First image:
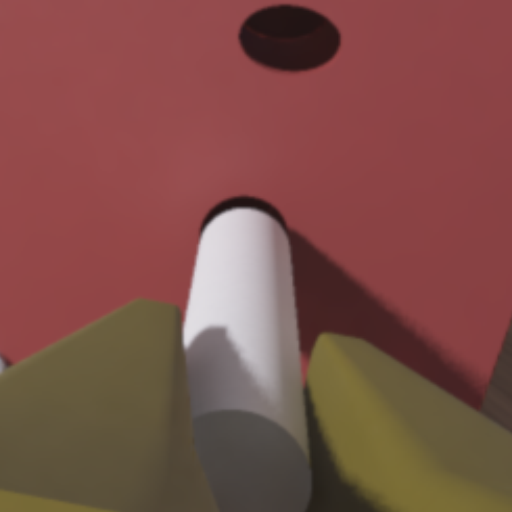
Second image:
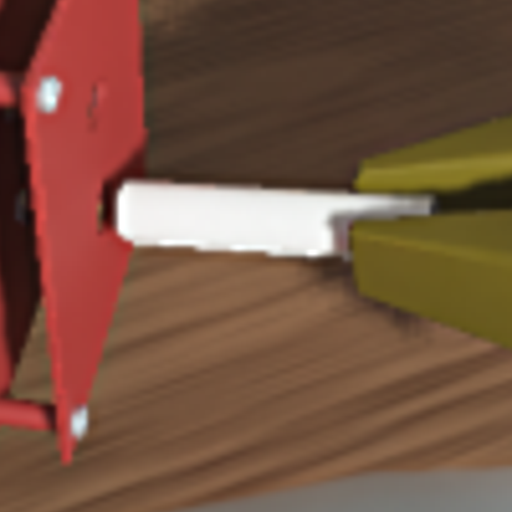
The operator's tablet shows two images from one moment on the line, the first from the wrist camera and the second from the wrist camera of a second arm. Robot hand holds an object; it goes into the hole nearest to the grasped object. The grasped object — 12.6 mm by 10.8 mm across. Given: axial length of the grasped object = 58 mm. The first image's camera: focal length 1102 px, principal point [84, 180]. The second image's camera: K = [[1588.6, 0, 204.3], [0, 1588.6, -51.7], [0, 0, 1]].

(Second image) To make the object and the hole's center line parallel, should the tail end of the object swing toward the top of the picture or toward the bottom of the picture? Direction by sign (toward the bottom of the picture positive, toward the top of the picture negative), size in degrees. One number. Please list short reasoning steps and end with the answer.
Tip at [127, 209]
30 mm back along its center line: [281, 219]
If it were straight, that would be at [285, 227]
The difference has a component of 7.9 px toward the top of the picture
At about 5.51 px/mm, that's 7.9 / 5.51 = 1.4 mm
Its tail end leans asin(1.4 / 30) = 3° that way, so its tip points toward the bottom of the picture
Answer: 3
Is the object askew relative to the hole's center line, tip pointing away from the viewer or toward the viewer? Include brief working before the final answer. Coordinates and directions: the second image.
If it were straight, the object would be seen about 80° from end-on
It's seen about 70° from end-on
Its tail end leans 80 - 70 = 10° toward the viewer, so its tip points away from the viewer
Answer: away
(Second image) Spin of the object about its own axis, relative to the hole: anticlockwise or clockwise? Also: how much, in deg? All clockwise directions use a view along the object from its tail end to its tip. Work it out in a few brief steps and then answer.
Across its tip, its midline runs from [120, 184] to [133, 233]
Matched to the hole, that would run from [120, 184] to [133, 233]
So it's rolled about 0°
Answer: 0°
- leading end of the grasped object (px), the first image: [244, 252]
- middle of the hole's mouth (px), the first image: [243, 236]
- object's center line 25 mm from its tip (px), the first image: [241, 322]
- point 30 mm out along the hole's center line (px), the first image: [254, 363]
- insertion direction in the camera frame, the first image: [0.10, -0.38, 0.92]
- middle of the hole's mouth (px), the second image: [104, 206]
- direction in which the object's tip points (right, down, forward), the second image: [-0.95, -0.01, 0.30]
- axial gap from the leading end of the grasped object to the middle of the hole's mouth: 4.4 mm
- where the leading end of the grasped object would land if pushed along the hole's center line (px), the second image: [104, 206]
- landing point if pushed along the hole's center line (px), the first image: [242, 236]
